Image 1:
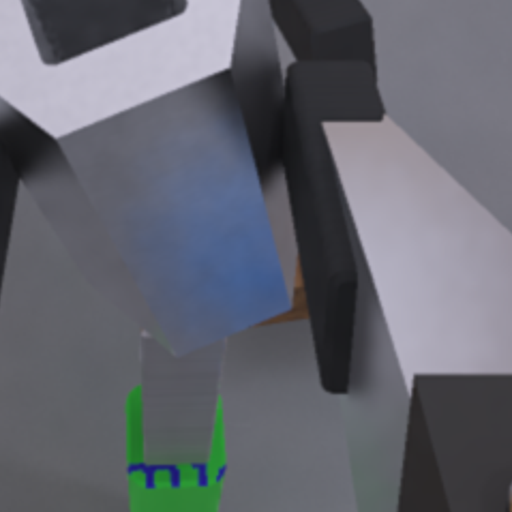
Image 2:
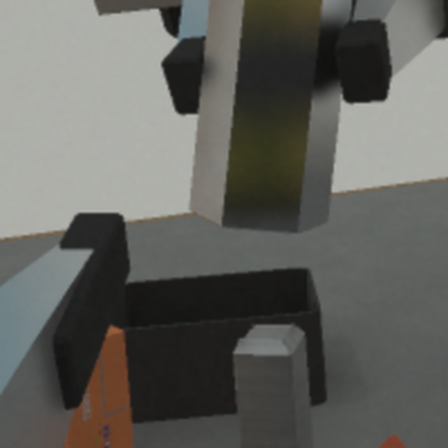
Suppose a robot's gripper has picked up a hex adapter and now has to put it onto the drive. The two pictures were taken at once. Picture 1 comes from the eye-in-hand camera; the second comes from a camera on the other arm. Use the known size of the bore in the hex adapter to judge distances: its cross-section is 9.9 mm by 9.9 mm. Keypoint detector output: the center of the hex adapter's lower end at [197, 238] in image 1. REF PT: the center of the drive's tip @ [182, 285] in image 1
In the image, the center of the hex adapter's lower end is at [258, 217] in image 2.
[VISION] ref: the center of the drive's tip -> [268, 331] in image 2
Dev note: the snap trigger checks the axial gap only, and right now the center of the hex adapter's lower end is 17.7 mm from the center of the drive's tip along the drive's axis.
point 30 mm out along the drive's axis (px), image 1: [189, 157]
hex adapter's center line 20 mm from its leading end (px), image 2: [271, 93]
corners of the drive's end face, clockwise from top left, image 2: [252, 322], [298, 322], [286, 341], [237, 340]
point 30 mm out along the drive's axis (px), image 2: [254, 141]
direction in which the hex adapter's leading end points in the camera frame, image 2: [-0.10, 0.99, 0.05]
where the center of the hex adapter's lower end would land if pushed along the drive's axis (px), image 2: [267, 326]
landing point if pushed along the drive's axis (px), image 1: [192, 305]
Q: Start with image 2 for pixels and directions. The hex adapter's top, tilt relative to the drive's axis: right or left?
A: right
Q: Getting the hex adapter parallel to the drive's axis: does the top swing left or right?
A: left
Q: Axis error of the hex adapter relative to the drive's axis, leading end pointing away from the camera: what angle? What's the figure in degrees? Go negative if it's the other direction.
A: 1
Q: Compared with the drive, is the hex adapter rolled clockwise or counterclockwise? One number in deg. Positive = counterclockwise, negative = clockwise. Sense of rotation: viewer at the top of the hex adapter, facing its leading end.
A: 17
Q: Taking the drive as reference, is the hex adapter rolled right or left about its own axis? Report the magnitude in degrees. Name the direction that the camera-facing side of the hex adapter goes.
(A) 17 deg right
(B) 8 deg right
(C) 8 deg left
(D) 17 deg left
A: A
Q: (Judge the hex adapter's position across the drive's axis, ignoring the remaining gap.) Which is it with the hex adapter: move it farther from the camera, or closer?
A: Move it closer to the camera, 2.4 mm.
